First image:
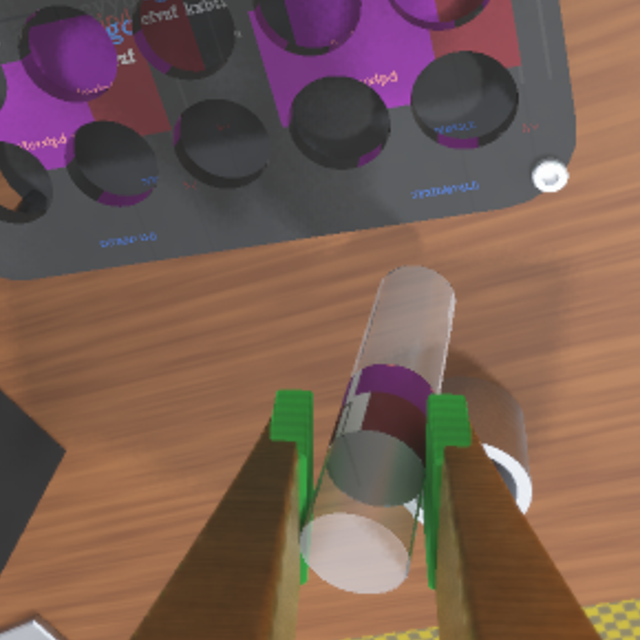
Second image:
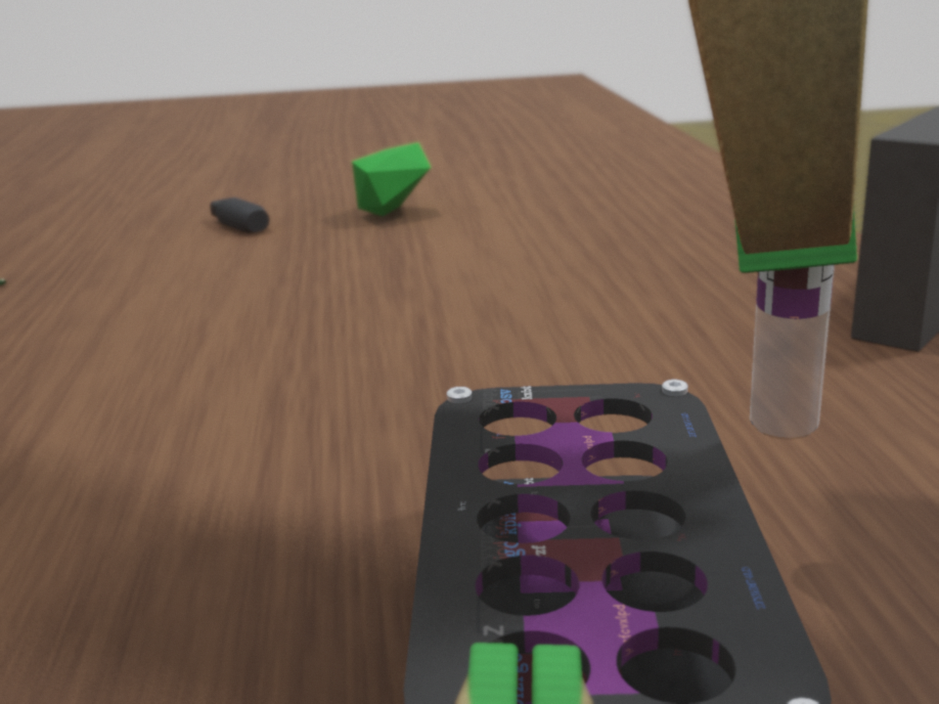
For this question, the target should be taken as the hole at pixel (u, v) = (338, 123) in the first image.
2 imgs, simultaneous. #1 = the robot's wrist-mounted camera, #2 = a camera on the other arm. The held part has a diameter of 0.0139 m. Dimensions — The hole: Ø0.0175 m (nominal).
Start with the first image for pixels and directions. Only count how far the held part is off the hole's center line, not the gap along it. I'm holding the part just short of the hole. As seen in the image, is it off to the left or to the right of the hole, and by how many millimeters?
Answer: To the right, 17.8 mm
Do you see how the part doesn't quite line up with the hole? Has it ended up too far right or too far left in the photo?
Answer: It's ended up too far right.
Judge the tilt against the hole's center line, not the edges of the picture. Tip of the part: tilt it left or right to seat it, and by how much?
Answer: Left by 6°
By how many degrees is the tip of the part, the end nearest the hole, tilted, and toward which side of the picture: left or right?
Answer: 6° to the right
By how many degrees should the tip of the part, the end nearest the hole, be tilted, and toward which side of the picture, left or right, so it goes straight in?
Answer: 6° to the left
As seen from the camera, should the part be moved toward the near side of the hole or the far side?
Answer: near
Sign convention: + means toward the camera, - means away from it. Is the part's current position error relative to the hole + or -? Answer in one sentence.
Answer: The error is -.
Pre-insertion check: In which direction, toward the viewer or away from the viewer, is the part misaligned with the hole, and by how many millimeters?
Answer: Away from the viewer, 29.6 mm
